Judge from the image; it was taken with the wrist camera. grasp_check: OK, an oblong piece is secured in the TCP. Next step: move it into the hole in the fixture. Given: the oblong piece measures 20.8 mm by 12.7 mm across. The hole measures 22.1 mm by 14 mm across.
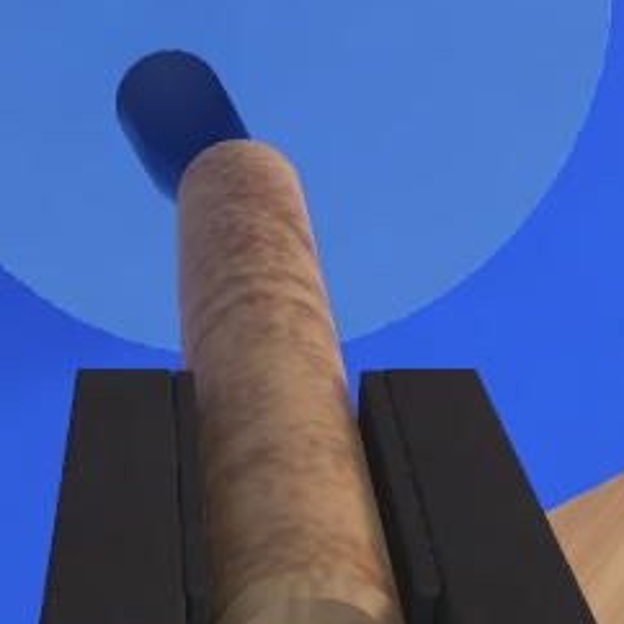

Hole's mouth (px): (185, 130)
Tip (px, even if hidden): (237, 227)
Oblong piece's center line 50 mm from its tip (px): (277, 504)
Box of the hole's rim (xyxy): [115, 49, 253, 209]

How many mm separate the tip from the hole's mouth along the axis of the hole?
Hard to tell when looking along the axis: probably 35 to 57 mm. A side view would help.
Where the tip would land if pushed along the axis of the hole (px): (197, 133)
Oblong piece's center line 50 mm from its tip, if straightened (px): (318, 417)
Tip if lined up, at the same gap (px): (222, 224)

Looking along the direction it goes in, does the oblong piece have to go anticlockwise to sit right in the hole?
Yes

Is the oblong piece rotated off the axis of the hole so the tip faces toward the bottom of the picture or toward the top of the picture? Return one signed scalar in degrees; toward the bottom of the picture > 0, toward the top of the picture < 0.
-9

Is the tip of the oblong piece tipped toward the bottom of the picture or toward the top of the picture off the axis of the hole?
Up

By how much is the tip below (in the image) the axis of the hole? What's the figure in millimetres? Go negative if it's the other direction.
0.4
